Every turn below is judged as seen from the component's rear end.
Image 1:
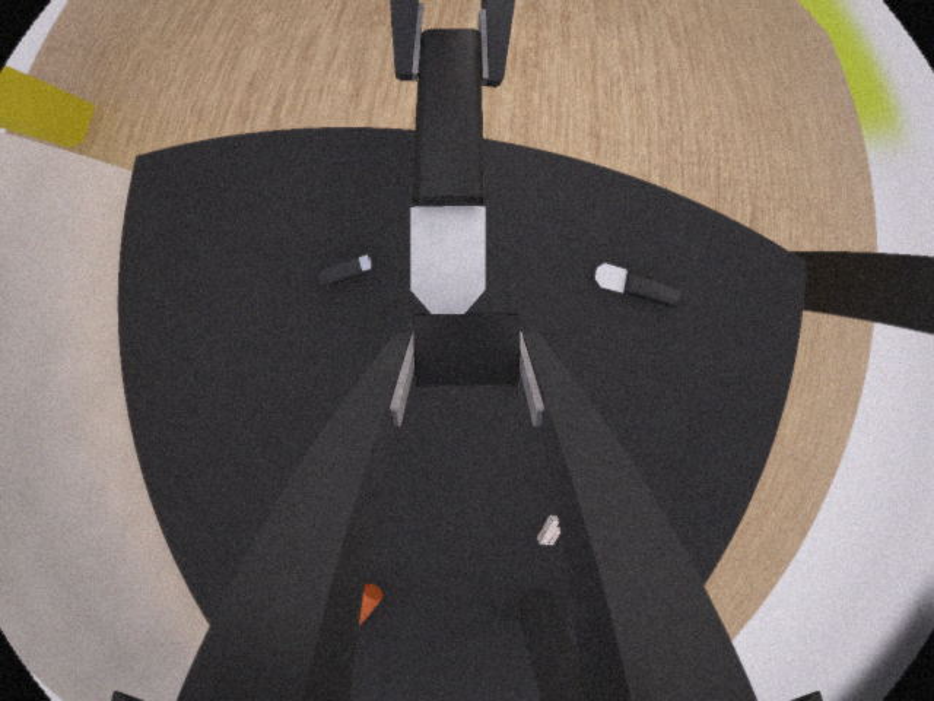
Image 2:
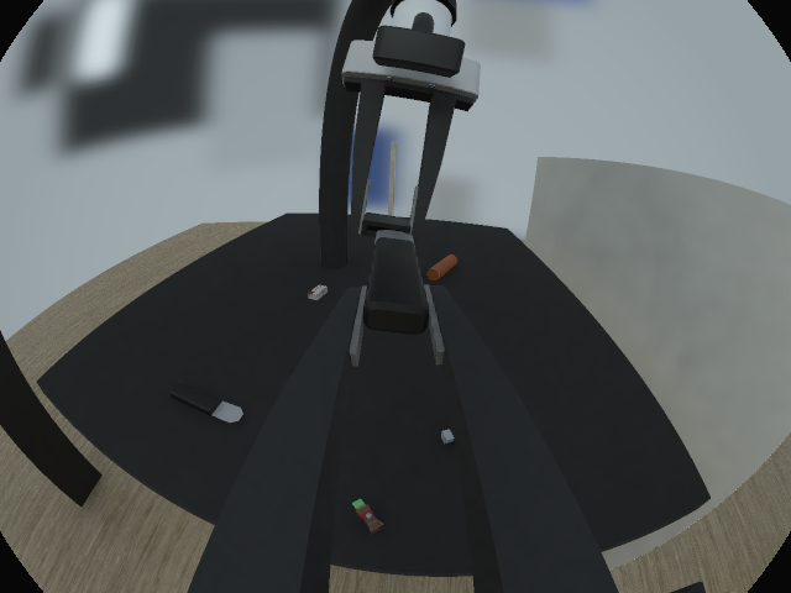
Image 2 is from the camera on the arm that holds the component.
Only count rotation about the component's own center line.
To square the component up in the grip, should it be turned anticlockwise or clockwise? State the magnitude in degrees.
anticlockwise, 9°
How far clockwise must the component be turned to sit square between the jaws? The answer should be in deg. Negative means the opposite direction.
-9
